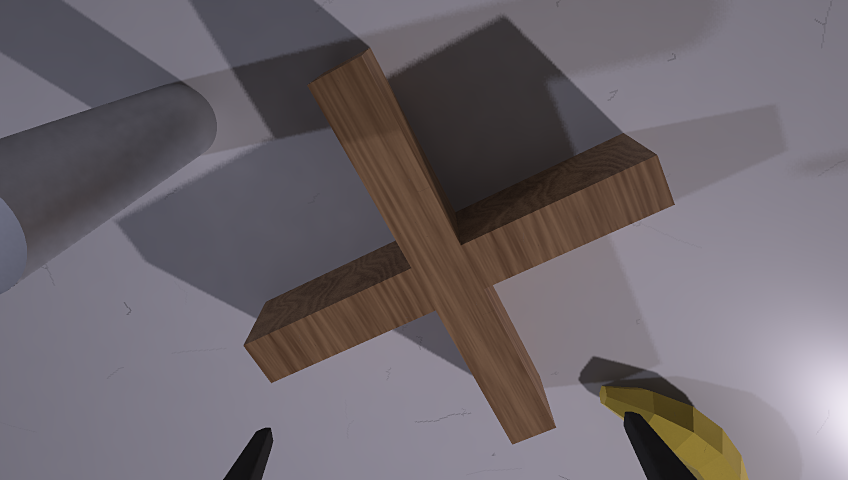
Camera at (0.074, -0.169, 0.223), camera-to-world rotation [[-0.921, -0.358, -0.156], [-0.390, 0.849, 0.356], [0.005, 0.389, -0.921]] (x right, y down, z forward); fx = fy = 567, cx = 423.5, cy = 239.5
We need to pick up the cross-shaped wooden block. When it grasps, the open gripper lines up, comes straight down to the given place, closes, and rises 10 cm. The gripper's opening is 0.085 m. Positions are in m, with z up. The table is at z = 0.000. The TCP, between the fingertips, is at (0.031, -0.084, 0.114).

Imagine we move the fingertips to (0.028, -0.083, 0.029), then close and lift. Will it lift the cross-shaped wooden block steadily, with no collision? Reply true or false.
true
